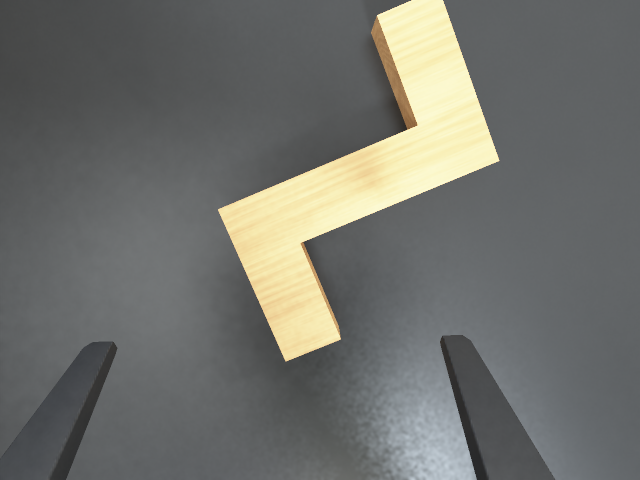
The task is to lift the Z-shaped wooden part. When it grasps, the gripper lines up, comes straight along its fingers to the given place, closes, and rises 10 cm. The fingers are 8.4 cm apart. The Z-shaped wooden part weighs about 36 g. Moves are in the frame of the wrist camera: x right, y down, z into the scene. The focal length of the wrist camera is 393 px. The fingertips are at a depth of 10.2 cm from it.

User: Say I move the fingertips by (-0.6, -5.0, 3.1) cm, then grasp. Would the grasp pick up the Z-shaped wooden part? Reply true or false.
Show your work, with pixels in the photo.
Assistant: Open fingertips: (145, 170) and (394, 166)
Their height above the table: 2.2 cm
Way in: clear.
Between the pads: nothing. They close 0.8 cm short of it.
Answer: false
